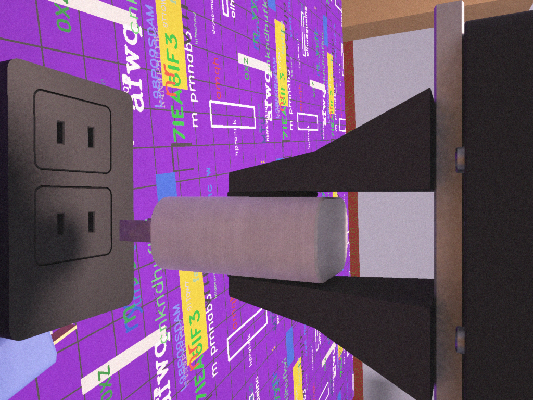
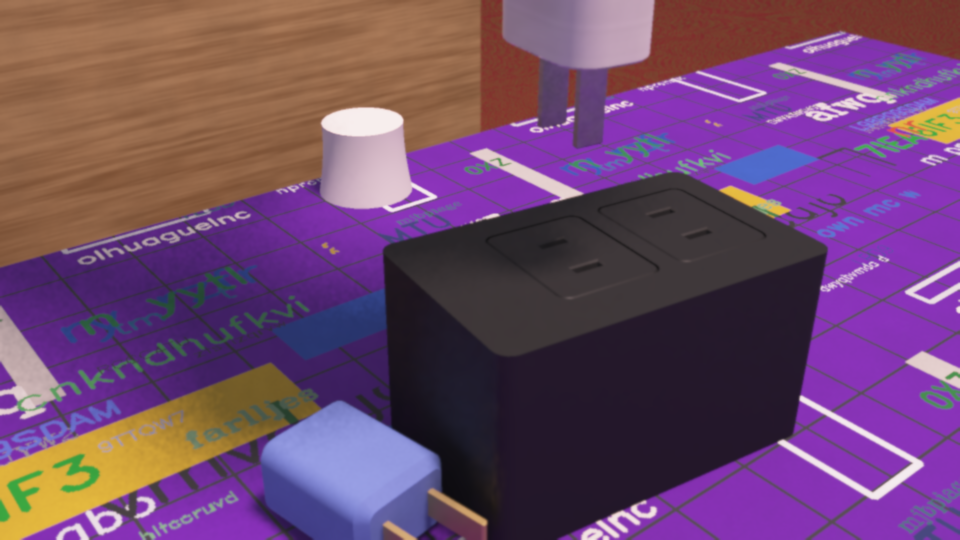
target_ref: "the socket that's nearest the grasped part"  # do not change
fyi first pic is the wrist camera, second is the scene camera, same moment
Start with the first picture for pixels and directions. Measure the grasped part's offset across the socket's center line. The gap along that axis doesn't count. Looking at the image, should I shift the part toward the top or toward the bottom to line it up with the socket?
Shift it toward the top of the image.
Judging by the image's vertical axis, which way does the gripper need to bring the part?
Up
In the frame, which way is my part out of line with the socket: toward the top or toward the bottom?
bottom
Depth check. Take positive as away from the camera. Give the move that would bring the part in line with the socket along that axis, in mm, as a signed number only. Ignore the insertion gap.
+0.9
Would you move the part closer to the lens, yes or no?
No
